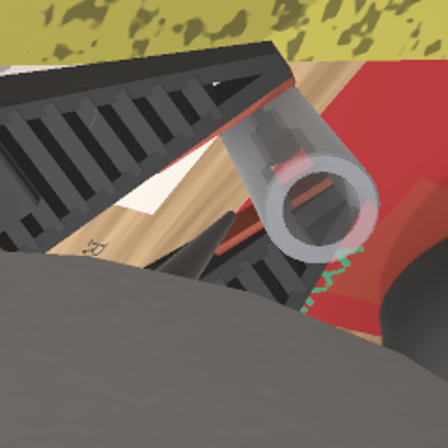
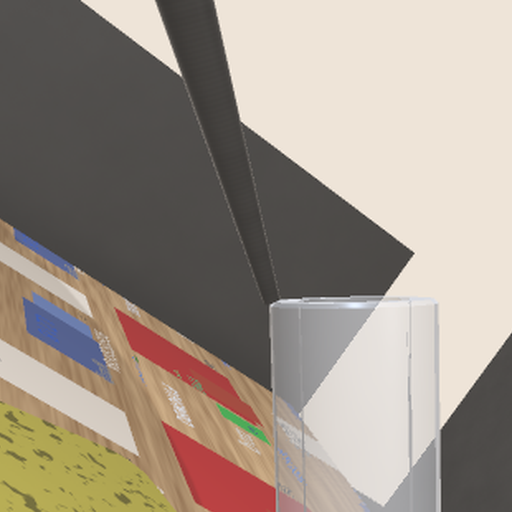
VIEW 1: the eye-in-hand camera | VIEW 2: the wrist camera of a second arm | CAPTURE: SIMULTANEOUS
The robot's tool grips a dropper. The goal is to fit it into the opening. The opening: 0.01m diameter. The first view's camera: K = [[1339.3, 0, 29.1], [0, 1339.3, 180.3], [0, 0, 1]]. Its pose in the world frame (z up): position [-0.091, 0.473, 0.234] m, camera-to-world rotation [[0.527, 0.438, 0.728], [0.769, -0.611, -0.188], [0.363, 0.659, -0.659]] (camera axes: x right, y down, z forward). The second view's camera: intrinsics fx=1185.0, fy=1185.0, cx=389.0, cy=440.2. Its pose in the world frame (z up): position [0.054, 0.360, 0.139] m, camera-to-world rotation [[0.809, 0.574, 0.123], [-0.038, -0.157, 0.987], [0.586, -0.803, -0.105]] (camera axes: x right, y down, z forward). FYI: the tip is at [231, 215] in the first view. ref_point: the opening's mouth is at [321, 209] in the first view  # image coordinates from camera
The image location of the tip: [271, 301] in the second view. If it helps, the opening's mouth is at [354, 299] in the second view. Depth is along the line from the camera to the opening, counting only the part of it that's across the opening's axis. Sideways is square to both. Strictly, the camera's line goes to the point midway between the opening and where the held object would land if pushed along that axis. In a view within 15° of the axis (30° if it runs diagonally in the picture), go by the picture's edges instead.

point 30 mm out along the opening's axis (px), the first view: [372, 288]
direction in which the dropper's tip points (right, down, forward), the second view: [0.22, 0.87, 0.43]
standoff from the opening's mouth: 0.4 mm
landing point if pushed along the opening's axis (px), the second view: [271, 306]
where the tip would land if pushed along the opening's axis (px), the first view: [230, 214]
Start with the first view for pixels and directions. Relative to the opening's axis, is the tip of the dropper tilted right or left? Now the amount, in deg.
right, 18°
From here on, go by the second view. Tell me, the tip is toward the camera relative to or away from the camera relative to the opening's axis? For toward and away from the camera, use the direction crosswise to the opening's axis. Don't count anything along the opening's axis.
toward
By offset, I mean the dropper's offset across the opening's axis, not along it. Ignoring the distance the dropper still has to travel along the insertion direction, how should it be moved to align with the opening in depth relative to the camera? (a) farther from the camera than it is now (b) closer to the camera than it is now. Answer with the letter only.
a
